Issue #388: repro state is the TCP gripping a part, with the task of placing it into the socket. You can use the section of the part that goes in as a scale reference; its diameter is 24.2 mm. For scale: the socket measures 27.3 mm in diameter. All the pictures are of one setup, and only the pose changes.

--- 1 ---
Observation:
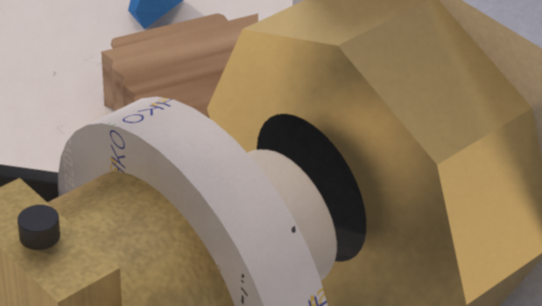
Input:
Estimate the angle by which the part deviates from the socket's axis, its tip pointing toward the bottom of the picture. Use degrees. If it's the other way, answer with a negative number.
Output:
0.0
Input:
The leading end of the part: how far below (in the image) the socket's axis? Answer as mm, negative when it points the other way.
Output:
+2
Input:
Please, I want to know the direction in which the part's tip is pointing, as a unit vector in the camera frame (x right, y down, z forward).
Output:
[0.72, -0.39, 0.58]
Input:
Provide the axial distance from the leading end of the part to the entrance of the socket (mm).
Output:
6 mm

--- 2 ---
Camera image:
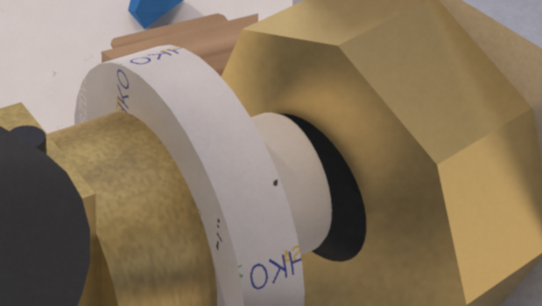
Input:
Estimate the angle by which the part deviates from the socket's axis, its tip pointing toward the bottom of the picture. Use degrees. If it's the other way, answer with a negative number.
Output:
+8.2
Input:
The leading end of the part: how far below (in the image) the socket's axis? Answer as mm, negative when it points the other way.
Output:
-3
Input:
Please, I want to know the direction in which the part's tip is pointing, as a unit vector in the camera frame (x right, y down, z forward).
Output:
[0.81, -0.28, 0.51]
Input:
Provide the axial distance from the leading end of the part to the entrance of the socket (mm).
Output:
2 mm

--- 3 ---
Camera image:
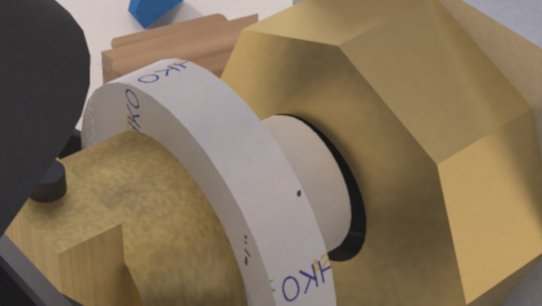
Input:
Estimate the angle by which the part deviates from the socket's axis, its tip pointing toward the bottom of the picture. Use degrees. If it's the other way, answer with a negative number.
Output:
+2.5
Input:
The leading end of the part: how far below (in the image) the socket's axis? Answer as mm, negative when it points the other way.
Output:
-1
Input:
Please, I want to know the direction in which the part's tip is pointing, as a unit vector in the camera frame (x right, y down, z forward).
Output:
[0.77, -0.37, 0.52]
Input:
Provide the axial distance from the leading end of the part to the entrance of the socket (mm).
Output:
1 mm

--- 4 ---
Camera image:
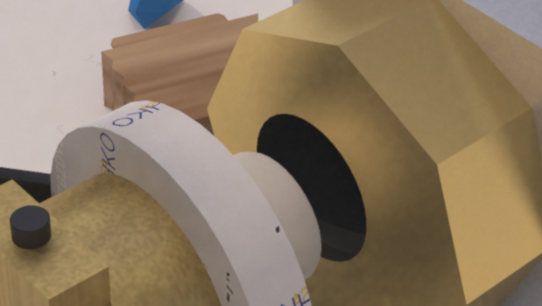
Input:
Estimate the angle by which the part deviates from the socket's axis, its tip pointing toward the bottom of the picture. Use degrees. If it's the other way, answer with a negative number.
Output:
0.0
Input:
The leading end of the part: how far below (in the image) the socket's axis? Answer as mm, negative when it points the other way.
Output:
+1
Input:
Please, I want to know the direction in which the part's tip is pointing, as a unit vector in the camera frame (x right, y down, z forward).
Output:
[0.72, -0.39, 0.58]
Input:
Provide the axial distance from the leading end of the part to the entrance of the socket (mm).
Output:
4 mm

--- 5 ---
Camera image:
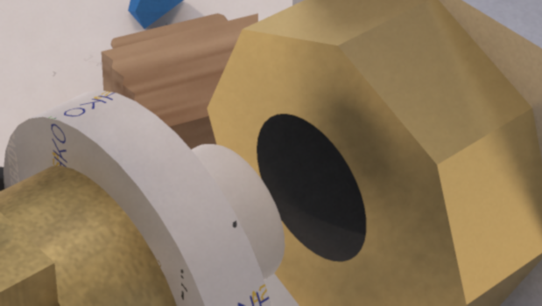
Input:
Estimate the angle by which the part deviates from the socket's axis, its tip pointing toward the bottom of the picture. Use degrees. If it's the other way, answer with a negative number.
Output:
0.0
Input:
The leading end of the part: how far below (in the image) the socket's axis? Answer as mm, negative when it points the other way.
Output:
-3
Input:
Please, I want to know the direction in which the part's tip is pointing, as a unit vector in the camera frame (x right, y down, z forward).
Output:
[0.72, -0.39, 0.58]
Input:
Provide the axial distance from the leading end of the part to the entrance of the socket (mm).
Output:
13 mm

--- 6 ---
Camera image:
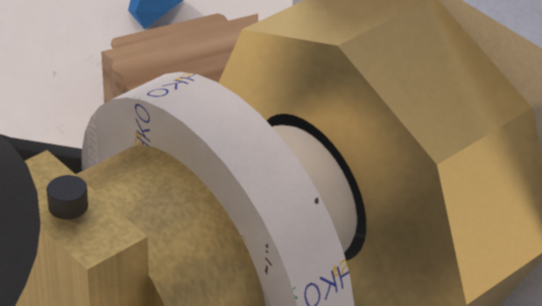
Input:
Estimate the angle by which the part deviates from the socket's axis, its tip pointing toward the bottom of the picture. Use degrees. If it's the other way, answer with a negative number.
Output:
0.0
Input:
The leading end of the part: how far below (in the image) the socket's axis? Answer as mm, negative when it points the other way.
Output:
0
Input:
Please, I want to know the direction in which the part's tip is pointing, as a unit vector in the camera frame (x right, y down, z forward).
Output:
[0.72, -0.39, 0.58]
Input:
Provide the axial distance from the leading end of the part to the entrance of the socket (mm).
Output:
0 mm
